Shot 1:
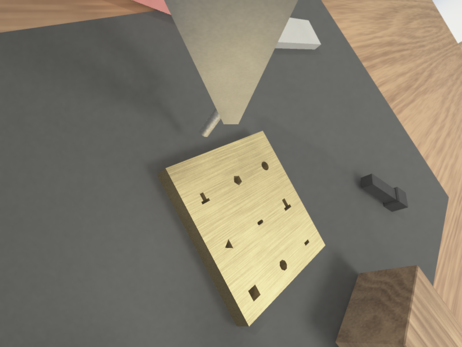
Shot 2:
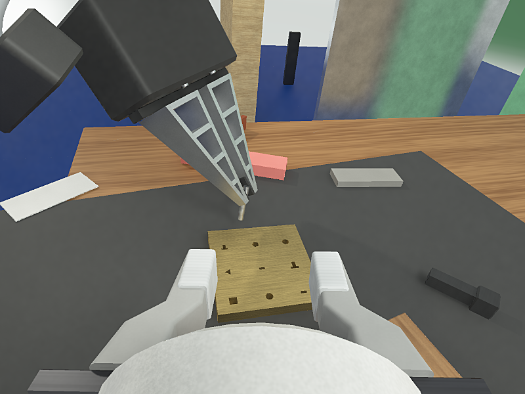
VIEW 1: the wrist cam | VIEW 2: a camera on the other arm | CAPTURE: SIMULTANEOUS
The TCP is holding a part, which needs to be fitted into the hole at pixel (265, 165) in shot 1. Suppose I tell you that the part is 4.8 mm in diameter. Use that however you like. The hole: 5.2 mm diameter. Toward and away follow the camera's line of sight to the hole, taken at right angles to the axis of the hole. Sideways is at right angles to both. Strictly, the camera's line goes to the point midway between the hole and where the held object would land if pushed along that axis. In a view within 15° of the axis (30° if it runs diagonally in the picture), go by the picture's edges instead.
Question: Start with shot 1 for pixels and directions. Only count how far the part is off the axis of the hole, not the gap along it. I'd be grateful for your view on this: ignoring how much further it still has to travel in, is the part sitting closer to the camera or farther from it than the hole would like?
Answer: closer

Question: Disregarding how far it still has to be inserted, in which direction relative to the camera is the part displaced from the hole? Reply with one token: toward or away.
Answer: toward

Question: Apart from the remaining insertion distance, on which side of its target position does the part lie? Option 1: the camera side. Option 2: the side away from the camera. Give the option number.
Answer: 1

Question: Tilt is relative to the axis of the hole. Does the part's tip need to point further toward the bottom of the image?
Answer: No

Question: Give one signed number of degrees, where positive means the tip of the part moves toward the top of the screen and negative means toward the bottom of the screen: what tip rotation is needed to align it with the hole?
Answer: 14

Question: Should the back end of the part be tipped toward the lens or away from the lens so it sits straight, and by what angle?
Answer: Toward the lens, 12°

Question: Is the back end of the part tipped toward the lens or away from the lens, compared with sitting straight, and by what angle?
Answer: Away from the lens, 12°

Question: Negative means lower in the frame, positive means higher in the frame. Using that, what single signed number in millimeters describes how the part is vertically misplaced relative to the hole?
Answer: +31.0 mm

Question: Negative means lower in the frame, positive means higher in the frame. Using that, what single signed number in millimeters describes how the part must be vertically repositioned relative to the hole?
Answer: -31.0 mm
